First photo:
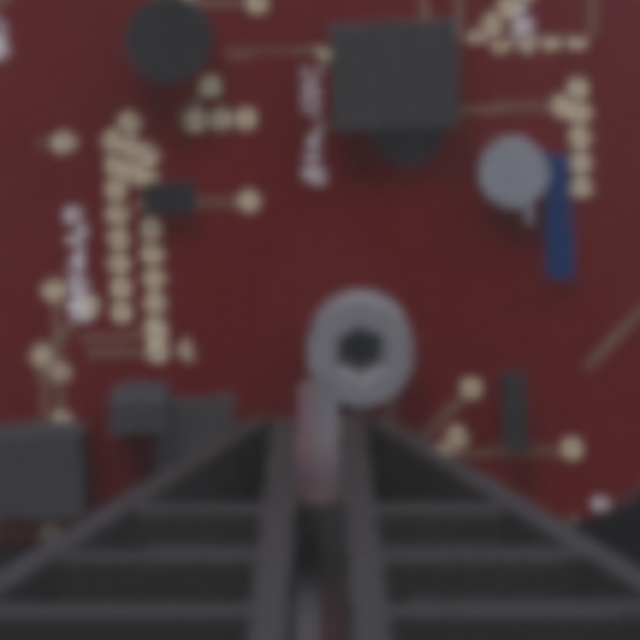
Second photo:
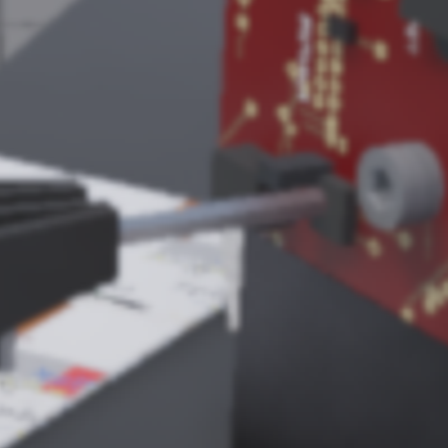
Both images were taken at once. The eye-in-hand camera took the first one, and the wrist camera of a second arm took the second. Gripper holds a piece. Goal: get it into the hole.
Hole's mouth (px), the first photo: (360, 354)
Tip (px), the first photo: (317, 394)
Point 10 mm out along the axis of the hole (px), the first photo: (363, 381)
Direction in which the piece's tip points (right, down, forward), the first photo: [0.01, -0.09, 1.00]
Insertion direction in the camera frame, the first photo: [0.01, -0.09, 1.00]
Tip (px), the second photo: (319, 202)
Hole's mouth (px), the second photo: (380, 188)
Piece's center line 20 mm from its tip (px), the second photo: (157, 226)
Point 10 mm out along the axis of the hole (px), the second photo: (302, 200)
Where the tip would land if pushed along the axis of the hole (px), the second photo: (359, 196)
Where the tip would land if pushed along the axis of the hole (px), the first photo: (317, 379)
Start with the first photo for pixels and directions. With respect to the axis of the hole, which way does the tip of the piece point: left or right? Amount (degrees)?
0°
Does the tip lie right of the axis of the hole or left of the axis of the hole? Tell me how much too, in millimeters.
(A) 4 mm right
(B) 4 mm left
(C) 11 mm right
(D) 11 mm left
B
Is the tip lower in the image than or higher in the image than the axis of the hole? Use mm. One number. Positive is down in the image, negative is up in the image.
2
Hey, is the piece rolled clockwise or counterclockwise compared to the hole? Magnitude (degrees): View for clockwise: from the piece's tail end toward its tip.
Can't tell exactly from this view: somewhere between 30° clockwise and 4° counterclockwise. I'd look again from closer, or from another side.
